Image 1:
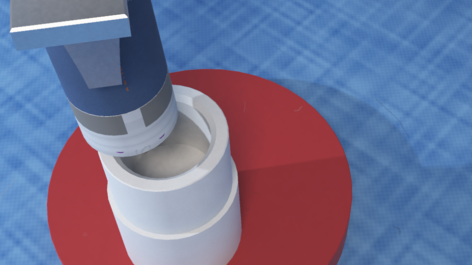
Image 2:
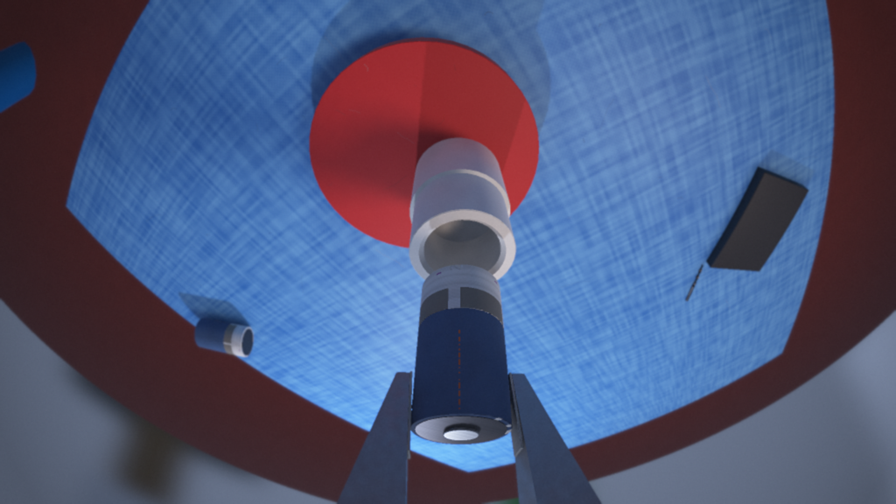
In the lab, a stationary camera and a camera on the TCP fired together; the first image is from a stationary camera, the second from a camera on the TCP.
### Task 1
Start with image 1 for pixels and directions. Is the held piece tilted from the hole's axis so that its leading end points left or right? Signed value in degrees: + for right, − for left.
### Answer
+3
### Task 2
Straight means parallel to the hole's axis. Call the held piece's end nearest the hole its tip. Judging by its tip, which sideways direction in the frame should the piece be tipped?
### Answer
Left
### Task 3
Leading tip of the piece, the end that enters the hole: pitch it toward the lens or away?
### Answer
Away
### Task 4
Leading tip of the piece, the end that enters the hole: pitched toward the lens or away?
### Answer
Toward the lens
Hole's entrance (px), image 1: (162, 134)
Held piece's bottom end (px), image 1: (129, 117)
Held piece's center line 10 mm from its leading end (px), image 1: (123, 98)
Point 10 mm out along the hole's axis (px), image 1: (159, 117)
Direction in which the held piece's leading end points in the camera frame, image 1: [0.09, 0.60, 0.80]
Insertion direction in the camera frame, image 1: [0.04, 0.58, 0.81]
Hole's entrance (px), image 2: (462, 254)
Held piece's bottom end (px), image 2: (460, 291)
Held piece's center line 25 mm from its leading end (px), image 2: (461, 341)
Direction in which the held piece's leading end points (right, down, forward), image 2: [0.01, -0.67, 0.74]
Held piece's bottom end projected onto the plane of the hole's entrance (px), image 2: (460, 270)
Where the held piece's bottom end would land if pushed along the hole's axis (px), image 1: (135, 139)
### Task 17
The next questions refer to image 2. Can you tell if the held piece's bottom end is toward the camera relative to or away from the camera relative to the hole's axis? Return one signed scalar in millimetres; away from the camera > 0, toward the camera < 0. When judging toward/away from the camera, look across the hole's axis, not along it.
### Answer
+10
